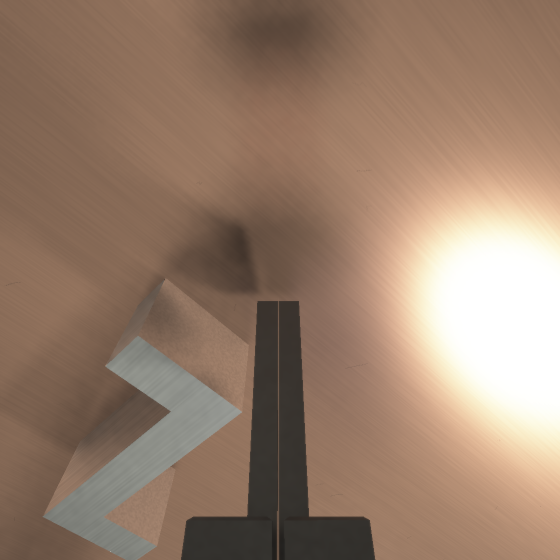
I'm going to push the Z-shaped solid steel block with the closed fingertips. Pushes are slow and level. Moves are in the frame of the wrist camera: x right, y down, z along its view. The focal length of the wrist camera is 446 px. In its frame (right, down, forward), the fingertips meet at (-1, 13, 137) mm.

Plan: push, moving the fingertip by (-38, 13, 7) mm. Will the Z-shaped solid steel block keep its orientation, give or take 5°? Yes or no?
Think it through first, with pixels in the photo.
The push goes from (278, 323) to (159, 362).
In the photo, it goes mostly left.
The center of mass is at (147, 429).
The push's line passes above the center of mass.
Pushing left, above the center of mass, turns it counterclockwise.
Answer: No
